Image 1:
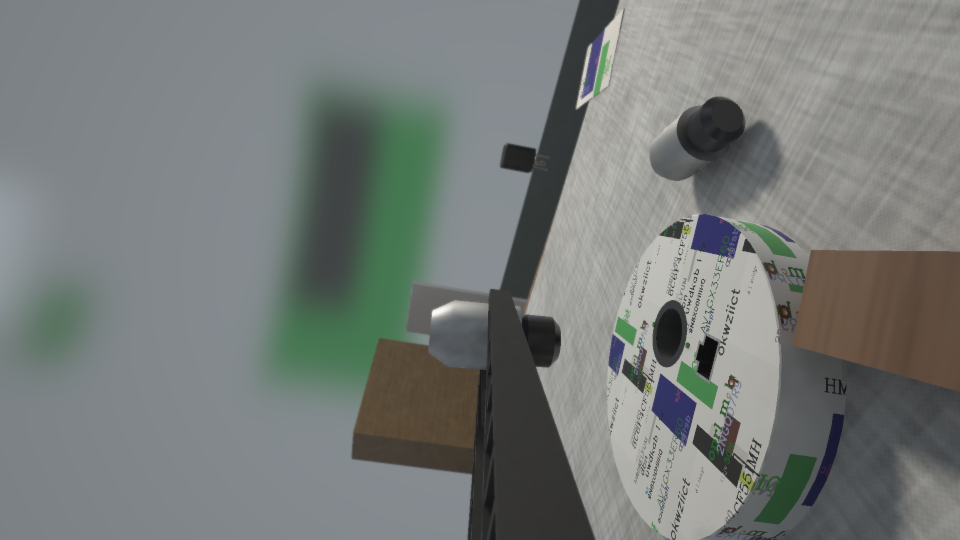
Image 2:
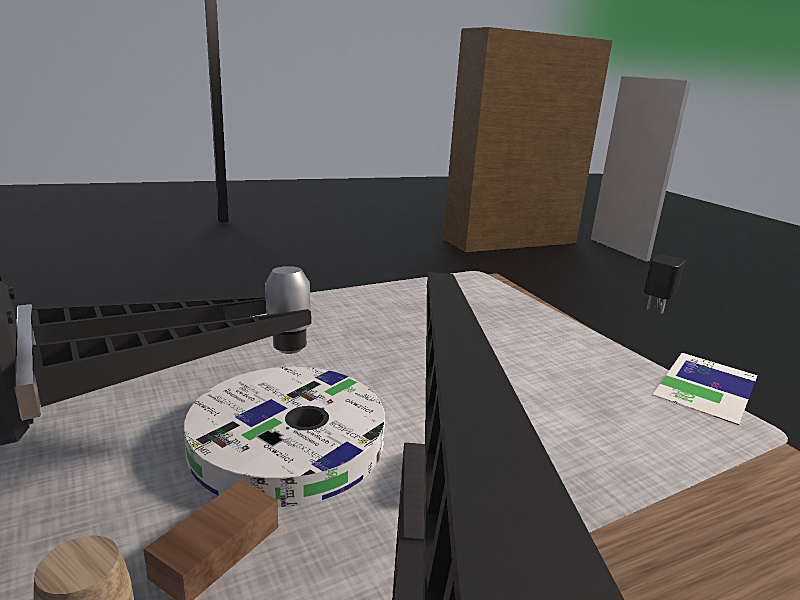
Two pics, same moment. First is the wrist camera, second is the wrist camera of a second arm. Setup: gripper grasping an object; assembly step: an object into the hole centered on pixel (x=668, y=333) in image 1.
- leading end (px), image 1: (556, 342)
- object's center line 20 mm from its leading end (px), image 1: (498, 337)
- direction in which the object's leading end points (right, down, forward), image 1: [0.99, 0.10, 0.05]
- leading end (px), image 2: (290, 349)
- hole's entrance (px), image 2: (307, 417)
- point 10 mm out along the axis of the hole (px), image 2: (307, 402)
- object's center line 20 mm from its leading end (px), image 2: (288, 313)
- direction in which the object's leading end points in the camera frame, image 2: [-0.02, 0.95, 0.31]
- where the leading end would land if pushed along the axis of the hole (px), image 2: (291, 414)
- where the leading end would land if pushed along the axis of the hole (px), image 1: (667, 360)
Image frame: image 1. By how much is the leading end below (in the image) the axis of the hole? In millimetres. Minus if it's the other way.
9.3
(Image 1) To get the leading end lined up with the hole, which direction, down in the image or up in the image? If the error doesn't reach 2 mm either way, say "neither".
up
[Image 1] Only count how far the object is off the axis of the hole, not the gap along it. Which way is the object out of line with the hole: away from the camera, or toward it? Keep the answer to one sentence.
It is out of line toward the camera.
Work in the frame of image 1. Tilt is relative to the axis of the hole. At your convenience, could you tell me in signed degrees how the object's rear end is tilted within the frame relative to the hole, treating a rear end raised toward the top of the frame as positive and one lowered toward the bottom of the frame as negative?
-4°
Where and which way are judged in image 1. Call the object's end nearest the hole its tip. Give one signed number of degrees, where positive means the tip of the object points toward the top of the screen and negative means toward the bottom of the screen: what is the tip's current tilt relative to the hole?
4
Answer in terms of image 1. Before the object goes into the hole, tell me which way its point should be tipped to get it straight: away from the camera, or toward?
Away
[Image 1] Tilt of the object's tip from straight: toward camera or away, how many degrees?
Toward, 3°
